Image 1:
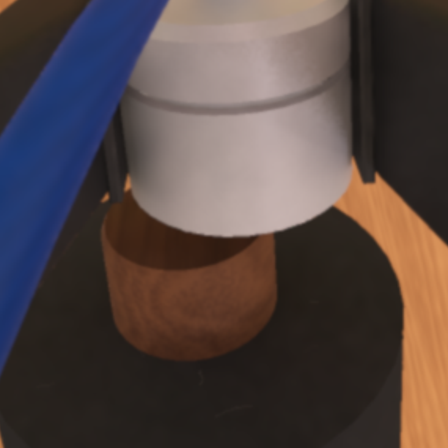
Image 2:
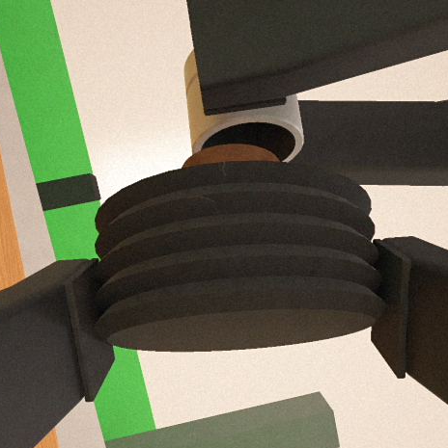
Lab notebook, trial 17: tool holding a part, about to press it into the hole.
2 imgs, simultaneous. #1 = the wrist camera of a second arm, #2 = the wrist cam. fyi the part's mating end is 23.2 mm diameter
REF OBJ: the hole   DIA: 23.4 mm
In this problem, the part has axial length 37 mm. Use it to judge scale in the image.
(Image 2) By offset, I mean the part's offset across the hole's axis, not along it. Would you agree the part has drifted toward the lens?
Yes

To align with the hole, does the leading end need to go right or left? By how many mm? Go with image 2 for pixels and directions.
4.6 mm right

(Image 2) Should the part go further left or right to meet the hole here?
right

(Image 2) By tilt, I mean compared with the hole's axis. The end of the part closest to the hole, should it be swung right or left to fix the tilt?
It should be swung left.

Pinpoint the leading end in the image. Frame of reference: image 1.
(186, 214)

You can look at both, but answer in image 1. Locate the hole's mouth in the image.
(241, 171)

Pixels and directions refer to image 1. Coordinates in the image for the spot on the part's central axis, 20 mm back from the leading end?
(198, 329)

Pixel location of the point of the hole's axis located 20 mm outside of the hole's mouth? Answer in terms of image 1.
(250, 302)

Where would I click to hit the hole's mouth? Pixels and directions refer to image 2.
(248, 150)

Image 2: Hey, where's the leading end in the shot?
(230, 170)

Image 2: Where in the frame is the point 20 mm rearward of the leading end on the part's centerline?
(237, 255)

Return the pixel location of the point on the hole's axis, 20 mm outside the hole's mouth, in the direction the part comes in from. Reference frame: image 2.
(258, 226)

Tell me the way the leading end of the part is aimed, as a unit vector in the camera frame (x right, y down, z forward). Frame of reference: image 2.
[-0.07, -0.97, 0.23]

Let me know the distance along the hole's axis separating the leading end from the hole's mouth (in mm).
9.0

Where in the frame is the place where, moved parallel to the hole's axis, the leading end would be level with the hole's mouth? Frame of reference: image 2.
(226, 134)

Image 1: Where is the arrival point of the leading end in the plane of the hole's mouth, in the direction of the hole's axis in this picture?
(180, 155)
